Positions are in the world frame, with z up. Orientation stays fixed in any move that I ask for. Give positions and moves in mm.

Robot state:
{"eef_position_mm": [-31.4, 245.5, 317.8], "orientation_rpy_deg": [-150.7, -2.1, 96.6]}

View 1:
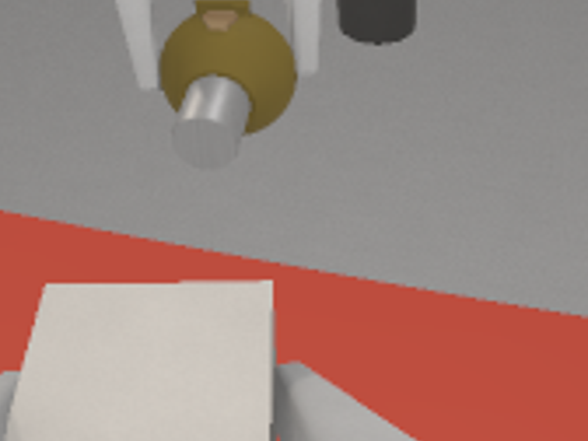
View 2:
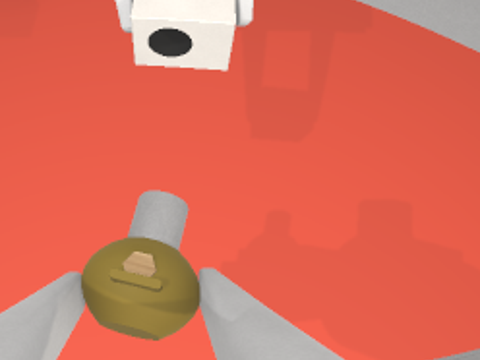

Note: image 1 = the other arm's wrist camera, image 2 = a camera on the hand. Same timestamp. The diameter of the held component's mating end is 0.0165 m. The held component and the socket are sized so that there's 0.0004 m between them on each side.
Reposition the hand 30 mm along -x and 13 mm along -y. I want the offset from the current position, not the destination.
[-30.0, -13.0, 0.0]
